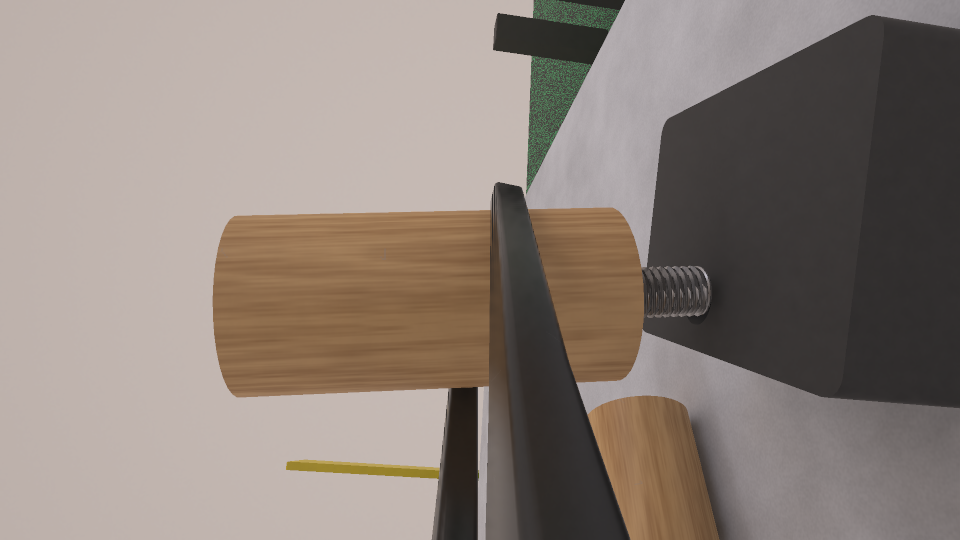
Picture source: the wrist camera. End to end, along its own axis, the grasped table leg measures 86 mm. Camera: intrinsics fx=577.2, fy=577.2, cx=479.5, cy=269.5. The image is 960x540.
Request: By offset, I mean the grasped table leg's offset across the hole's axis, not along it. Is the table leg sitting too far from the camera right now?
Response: No
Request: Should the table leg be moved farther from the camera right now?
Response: Yes
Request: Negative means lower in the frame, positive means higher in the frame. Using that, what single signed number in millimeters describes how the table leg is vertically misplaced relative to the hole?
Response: +1.4 mm
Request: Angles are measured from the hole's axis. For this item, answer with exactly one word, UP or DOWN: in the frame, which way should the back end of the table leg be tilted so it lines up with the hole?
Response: UP
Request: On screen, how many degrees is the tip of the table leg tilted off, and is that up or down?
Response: 7°, up
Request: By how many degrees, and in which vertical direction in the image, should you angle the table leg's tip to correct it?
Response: 7° down
